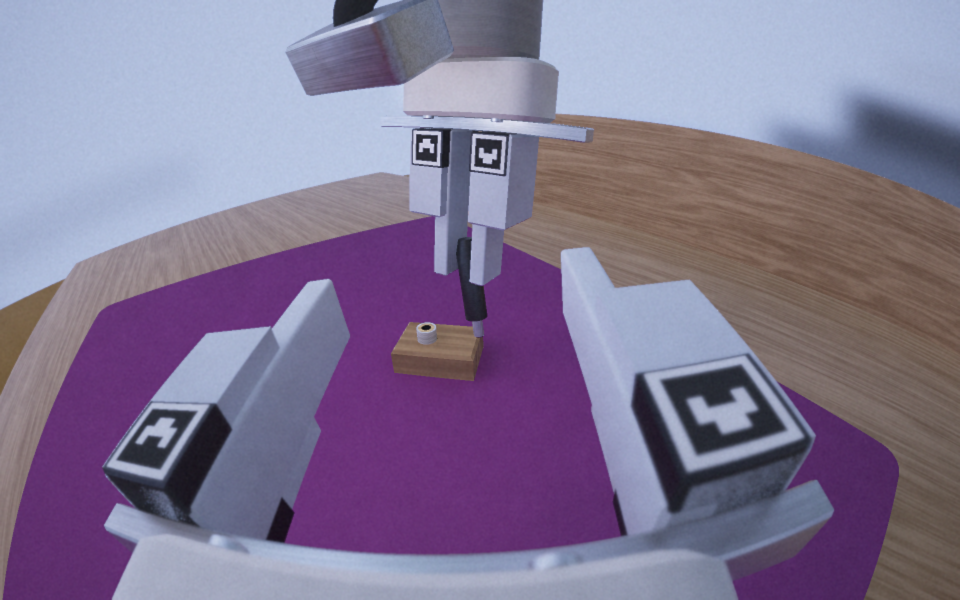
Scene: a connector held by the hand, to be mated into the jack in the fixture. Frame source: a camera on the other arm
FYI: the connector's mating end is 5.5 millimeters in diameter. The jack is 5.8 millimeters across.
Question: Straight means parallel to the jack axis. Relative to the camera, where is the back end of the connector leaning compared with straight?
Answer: Away from the camera
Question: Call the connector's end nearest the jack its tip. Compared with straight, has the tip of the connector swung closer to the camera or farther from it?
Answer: closer
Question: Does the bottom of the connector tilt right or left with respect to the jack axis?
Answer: right
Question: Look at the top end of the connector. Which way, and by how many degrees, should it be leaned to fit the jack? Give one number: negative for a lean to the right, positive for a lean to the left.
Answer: -5°
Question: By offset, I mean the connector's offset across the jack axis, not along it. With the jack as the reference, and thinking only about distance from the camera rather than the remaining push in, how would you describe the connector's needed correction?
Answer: Further from the camera
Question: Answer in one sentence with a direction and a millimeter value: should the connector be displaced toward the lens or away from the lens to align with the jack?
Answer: It should be displaced 17 mm away from the lens.
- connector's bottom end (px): (479, 336)
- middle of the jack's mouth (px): (426, 327)
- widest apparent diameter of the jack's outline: 10 px
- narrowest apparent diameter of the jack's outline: 5 px
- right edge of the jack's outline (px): (431, 327)
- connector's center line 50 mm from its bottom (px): (466, 243)
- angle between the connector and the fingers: 12 degrees
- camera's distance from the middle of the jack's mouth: 22.7 cm
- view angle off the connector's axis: 65 degrees
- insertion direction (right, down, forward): [0.02, 0.88, 0.47]
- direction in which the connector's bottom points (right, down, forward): [0.13, 0.93, 0.34]
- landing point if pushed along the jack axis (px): (479, 341)
